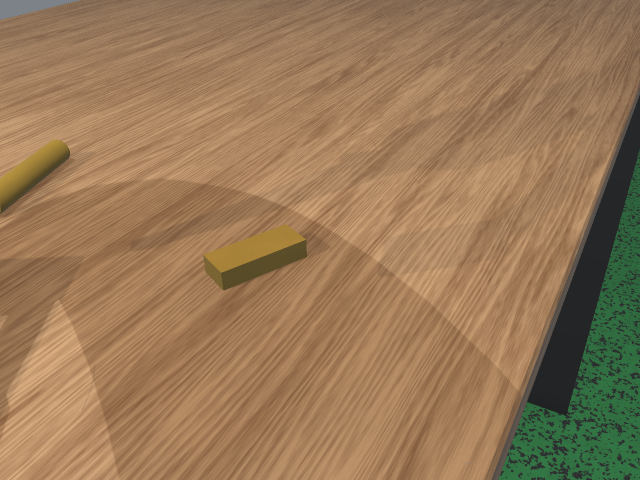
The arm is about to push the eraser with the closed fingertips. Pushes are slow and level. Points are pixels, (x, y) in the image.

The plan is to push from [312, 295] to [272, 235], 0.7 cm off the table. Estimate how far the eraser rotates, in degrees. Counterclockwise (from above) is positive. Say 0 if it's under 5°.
46
